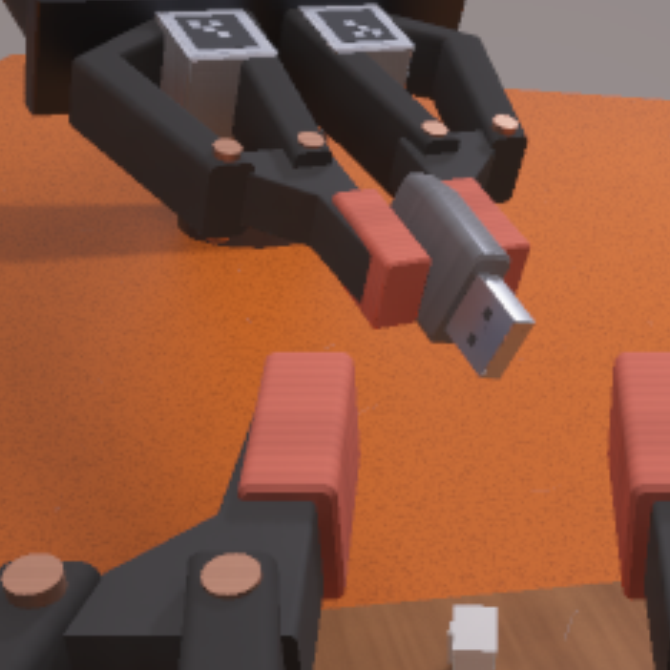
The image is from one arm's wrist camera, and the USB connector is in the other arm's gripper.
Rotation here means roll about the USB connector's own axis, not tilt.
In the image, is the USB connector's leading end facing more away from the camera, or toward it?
Toward
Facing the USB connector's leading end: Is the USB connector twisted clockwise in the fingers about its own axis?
Yes
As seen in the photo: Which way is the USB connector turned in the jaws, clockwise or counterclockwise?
Clockwise
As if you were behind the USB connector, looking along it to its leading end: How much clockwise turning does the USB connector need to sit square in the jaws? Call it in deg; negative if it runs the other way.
+15
